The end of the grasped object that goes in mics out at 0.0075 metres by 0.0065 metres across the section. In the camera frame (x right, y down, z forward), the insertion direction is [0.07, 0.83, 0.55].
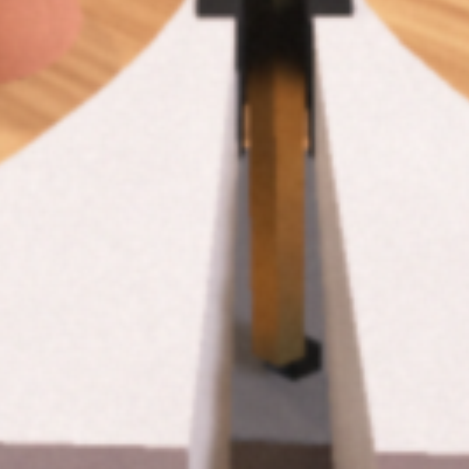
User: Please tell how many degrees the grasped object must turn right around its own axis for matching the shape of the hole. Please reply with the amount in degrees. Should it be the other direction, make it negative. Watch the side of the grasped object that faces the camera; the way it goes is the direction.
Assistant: -2

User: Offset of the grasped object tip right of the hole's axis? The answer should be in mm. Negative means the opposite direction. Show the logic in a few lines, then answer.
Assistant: Leading end at (278, 347), hole at (293, 355)
Gap along the axis ≈ 1.7 mm
Pushed straight in, it lands at (278, 356)
Its miss has a component of 14.9 px left
Scale that way ≈ 7.86 px/mm
Offset = 14.9 / 7.86 = 1.9 mm
So: -1.9

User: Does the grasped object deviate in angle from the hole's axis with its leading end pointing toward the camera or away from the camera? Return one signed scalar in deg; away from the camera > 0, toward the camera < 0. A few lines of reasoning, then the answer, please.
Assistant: Leading end at (278, 347)
30 mm back along its center line: (275, 152)
If it were straight, that would be at (275, 175)
The difference has a component of 24.6 px away from the camera
At about 5.97 px/mm, that's 24.6 / 5.97 = 4.1 mm
Its back end leans asin(4.1 / 30) = 8° that way, so its leading end points toward the camera
So: -8

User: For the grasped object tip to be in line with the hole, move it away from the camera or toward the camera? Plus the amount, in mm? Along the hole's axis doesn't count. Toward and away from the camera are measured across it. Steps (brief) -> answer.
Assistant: Leading end at (278, 347), hole at (293, 355)
Gap along the axis ≈ 1.7 mm
Pushed straight in, it lands at (278, 356)
Its miss has a component of 1.4 px toward the camera
Scale that way ≈ 6.34 px/mm
Offset = 1.4 / 6.34 = 0.2 mm
So: away, 0.2 mm
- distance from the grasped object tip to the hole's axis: 1.9 mm
